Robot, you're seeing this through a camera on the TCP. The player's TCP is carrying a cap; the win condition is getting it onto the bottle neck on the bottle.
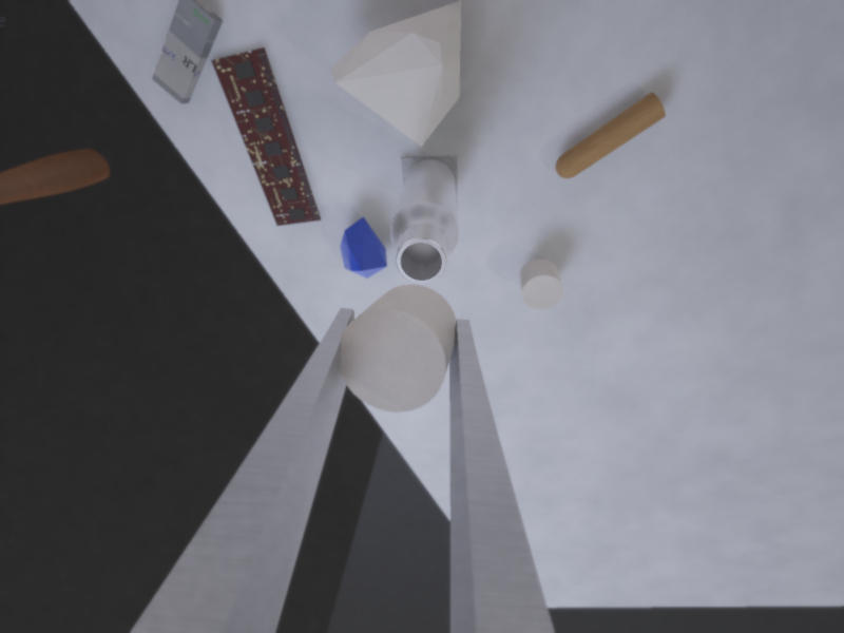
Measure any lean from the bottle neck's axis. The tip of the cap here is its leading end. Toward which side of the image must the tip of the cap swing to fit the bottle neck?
Left
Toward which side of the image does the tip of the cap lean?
Right
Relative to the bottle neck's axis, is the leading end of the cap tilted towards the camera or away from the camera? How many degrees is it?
away, 16°
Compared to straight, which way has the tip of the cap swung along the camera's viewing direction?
Away from the camera
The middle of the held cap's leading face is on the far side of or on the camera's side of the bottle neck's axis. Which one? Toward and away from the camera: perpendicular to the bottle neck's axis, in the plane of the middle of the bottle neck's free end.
camera's side
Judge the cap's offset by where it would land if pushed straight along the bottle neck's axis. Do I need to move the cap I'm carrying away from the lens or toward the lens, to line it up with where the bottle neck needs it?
I need to move it away from the lens.
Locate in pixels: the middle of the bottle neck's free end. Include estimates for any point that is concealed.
(421, 262)
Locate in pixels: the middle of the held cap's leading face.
(413, 327)
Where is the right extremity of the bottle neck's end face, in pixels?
(446, 265)
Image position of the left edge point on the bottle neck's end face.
(395, 259)
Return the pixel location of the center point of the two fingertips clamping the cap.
(403, 335)
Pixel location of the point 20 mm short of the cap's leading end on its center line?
(395, 354)
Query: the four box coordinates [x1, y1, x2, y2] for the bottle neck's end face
[395, 238, 446, 284]
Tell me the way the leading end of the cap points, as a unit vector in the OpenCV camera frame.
[0.19, -0.30, 0.93]
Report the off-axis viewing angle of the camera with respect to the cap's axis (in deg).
23°
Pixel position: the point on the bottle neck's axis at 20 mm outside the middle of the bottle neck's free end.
(418, 287)
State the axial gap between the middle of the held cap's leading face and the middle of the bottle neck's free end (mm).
44 mm
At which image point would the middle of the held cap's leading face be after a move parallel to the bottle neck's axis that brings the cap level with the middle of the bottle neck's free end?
(421, 260)
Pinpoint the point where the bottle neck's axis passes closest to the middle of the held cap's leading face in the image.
(413, 329)
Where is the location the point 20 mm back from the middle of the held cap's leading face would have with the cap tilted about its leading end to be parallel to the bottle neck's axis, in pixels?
(407, 375)
